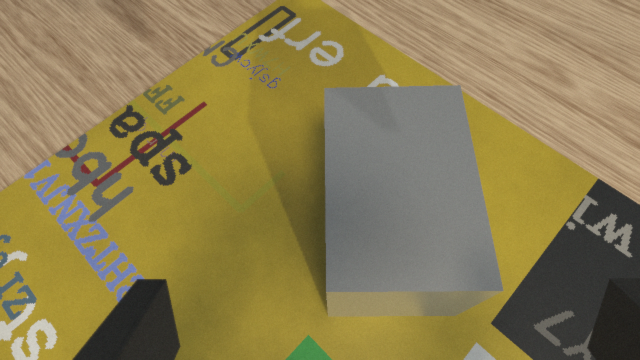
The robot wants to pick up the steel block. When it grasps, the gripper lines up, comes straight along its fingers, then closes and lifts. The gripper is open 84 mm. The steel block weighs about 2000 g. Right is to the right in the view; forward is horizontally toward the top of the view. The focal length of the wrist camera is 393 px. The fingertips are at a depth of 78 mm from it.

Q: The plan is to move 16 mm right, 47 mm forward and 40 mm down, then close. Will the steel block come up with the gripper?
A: No.

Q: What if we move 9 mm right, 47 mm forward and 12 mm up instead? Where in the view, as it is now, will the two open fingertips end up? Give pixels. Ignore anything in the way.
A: [230, 90] and [604, 85]

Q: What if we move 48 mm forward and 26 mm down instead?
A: [229, 166] and [497, 164]

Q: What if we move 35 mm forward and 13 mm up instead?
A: [178, 133] and [582, 128]
